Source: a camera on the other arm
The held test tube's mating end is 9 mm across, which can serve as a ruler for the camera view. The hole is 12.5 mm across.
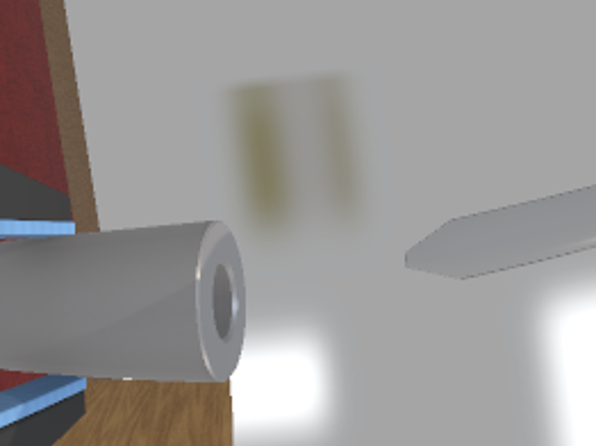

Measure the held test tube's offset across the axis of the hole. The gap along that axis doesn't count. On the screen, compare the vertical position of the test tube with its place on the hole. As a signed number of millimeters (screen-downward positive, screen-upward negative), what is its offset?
-4.5 mm
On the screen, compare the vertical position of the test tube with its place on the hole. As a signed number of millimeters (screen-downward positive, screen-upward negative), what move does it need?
+4.5 mm
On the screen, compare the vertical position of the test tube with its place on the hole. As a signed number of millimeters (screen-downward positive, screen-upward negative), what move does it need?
+4.5 mm
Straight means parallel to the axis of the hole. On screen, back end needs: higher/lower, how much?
Lower, 7°
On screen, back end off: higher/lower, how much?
Higher, 7°
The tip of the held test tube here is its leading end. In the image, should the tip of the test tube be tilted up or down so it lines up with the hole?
up
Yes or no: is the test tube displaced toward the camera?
Yes
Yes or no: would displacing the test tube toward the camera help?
No
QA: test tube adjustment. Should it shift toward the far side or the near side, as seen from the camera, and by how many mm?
Far side, 2.7 mm
